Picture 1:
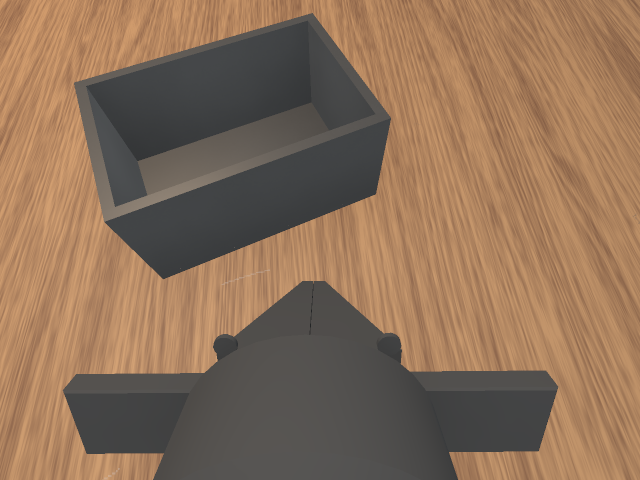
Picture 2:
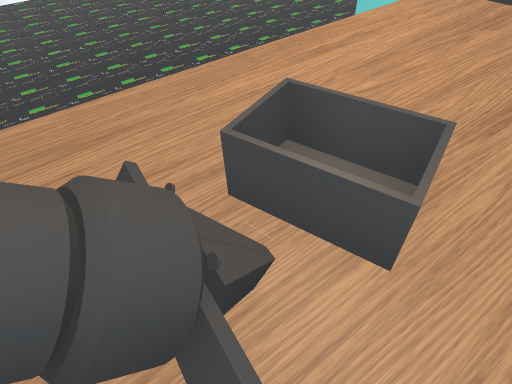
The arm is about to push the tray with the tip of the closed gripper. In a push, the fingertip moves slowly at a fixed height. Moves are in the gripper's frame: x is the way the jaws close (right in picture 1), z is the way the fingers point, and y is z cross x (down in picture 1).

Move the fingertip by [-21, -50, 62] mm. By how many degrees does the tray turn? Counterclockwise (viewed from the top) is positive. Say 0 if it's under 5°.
21
